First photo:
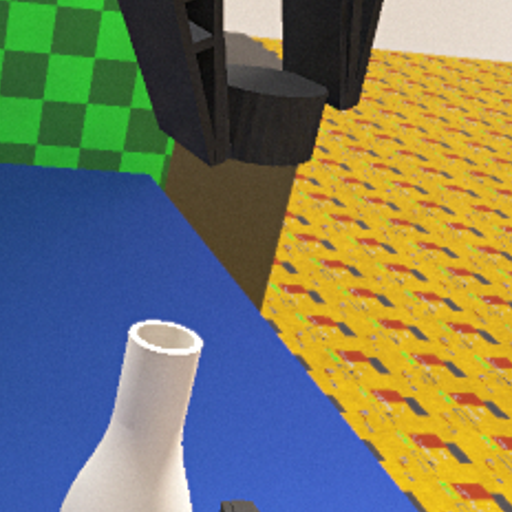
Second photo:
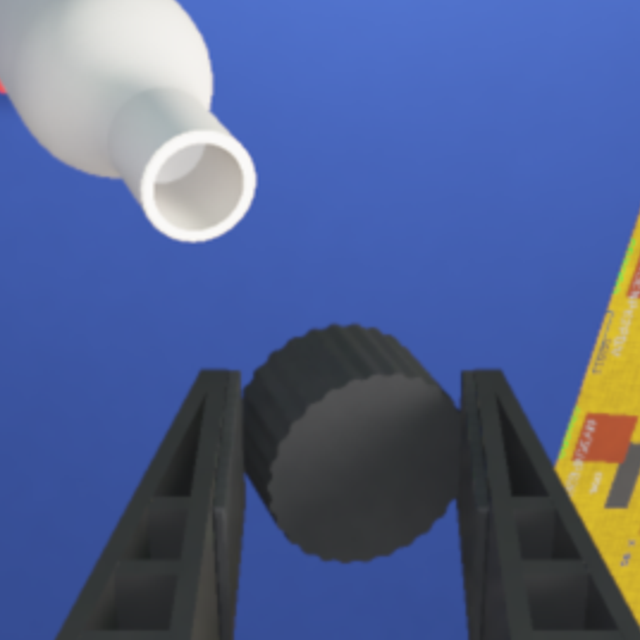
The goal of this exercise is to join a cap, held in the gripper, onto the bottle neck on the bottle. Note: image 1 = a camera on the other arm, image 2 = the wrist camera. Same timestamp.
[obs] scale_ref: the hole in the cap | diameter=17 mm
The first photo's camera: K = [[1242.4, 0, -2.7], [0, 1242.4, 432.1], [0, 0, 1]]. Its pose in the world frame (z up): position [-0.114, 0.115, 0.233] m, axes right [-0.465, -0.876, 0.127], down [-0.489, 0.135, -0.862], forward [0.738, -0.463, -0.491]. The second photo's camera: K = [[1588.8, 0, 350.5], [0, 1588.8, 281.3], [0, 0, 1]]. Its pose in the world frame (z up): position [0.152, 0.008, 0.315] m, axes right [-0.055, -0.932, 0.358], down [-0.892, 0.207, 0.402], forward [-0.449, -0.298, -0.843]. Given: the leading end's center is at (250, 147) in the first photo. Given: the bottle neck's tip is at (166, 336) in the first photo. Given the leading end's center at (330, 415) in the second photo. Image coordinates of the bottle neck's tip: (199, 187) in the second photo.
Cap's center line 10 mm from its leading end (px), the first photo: (262, 93)
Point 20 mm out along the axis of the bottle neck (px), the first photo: (185, 247)
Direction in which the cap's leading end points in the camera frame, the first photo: [-0.12, 0.87, 0.49]
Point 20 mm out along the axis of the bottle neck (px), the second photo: (245, 245)
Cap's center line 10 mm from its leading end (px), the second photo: (363, 459)
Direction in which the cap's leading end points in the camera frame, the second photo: [-0.35, -0.39, 0.85]
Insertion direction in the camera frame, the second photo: [-0.36, -0.40, 0.84]
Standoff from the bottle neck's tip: 44.2 mm
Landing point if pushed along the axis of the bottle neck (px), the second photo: (216, 260)
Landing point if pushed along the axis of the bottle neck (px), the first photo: (201, 359)
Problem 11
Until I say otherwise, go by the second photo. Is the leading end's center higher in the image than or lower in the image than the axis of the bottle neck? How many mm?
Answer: Lower, 10.8 mm
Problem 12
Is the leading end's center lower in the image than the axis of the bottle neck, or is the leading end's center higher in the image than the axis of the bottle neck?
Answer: Lower
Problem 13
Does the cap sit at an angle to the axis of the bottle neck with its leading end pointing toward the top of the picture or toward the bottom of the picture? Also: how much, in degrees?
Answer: Down, 1°
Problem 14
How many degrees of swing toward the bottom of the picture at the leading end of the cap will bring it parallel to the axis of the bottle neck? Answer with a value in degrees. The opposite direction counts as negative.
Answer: -1
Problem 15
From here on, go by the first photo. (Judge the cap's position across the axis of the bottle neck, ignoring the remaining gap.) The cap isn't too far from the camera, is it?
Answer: No, it isn't.
